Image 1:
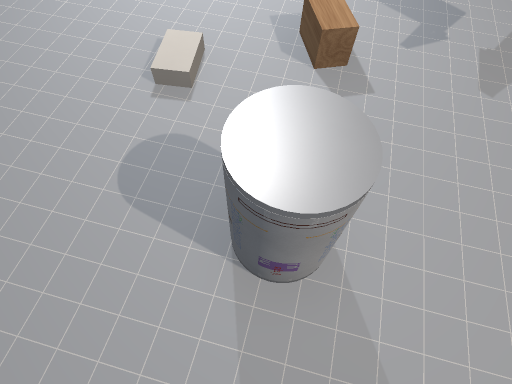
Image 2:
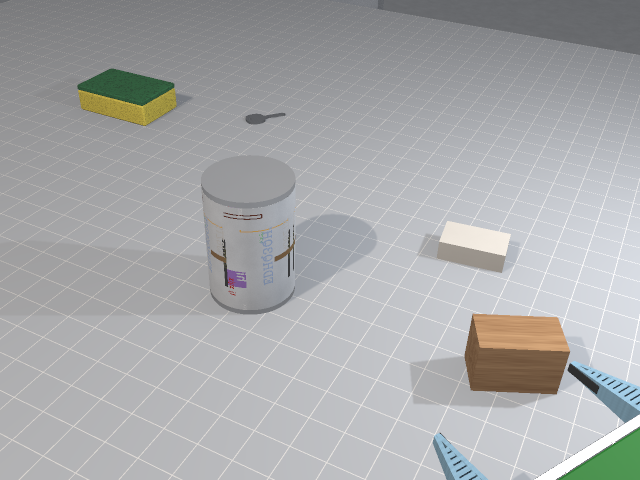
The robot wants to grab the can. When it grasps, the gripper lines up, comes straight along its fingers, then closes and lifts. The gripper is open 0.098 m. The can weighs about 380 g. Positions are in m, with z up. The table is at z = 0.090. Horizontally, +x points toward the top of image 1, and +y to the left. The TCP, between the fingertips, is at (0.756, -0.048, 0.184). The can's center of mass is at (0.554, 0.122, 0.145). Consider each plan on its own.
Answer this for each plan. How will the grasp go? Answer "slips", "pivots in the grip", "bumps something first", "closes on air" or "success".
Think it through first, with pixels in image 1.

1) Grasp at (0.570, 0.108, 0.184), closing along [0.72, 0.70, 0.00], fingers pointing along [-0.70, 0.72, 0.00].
Open fingertips: (257, 89) and (401, 195)
Their height above the table: 0.094 m
Way in: clear.
The fingers overlap it by 0.015 m from their tips.
They meet a corner or a slope.
That's too steep for friction to hold.
Answer: slips

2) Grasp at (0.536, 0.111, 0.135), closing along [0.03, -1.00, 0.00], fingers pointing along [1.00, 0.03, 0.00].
Open fingertips: (225, 235) and (386, 231)
Their height above the table: 0.045 m
Way in: clear.
The fingers overlap it by 0.018 m from their tips.
They meet a corner or a slope.
That's too steep for friction to hold.
Answer: slips
